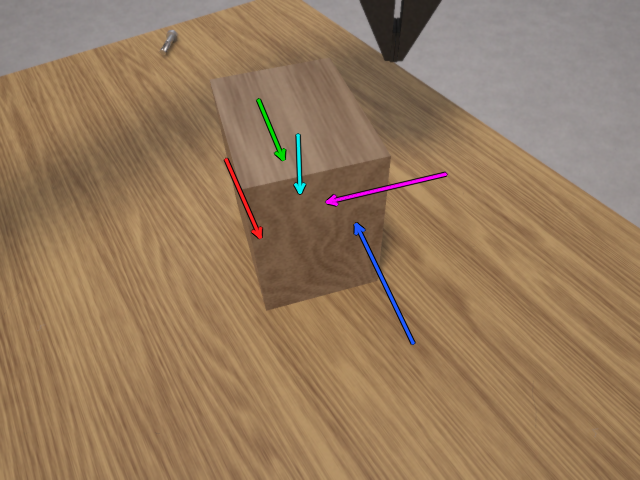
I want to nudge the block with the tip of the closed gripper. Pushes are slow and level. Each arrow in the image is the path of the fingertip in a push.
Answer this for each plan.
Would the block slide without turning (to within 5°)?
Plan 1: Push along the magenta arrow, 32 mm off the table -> No.
